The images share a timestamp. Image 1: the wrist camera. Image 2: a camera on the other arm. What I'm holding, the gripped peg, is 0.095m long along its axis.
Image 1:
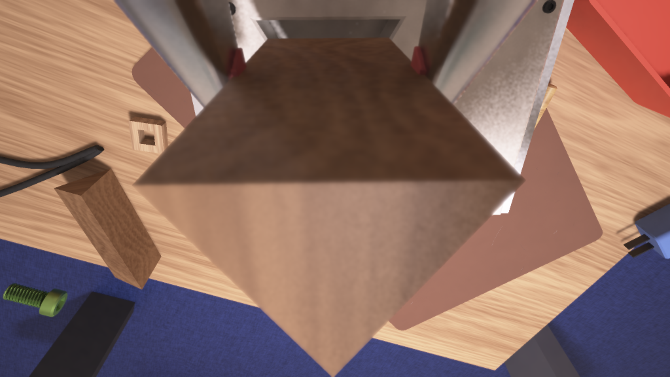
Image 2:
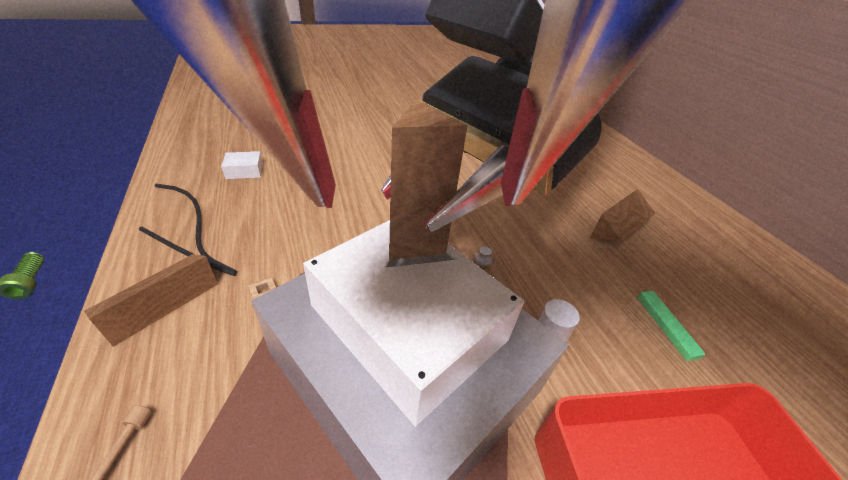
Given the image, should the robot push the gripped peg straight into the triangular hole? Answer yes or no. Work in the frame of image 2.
Yes. It's lined up and straight, so guide it straight in.
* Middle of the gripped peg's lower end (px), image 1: [328, 73]
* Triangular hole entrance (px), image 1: [328, 63]
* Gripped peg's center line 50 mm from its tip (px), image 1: [329, 126]
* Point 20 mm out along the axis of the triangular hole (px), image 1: [329, 77]
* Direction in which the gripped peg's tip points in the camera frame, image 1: [-0.02, -0.52, 0.85]
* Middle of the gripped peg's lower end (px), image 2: [414, 245]
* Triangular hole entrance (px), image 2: [416, 248]
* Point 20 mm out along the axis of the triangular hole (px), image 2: [418, 227]
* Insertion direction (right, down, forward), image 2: [-0.08, 0.74, 0.67]
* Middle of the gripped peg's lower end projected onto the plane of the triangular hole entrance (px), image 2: [414, 250]
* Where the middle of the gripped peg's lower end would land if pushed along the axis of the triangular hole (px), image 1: [328, 70]
